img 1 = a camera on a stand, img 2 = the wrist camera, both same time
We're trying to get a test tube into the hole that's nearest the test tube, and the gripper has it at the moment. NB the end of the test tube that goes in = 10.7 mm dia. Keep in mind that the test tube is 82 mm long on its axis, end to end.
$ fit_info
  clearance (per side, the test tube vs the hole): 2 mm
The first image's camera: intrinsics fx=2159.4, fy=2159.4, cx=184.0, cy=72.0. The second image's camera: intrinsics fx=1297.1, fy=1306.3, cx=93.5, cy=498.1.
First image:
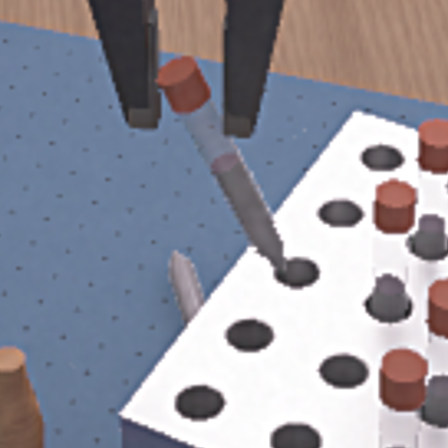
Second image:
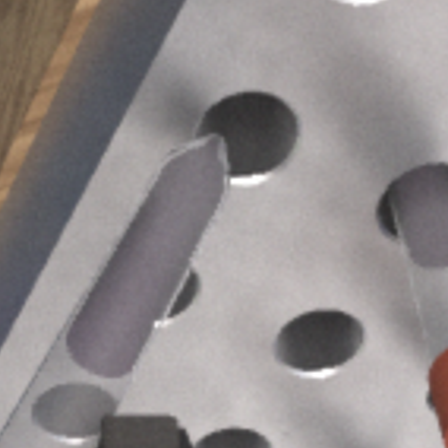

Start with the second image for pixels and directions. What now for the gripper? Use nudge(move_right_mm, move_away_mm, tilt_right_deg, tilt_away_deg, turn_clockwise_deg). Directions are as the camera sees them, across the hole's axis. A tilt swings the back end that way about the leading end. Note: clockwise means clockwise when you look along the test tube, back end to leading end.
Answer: nudge(4.4, 1.1, 22, 6, 0)
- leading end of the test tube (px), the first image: [282, 269]
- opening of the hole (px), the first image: [296, 272]
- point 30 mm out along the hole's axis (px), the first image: [298, 199]
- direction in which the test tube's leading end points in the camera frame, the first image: [0.40, 0.75, 0.52]
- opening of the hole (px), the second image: [247, 139]
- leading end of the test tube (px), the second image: [215, 141]
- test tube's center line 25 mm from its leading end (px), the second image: [156, 248]
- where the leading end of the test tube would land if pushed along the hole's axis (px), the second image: [215, 138]
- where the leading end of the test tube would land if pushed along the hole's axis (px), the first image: [282, 270]
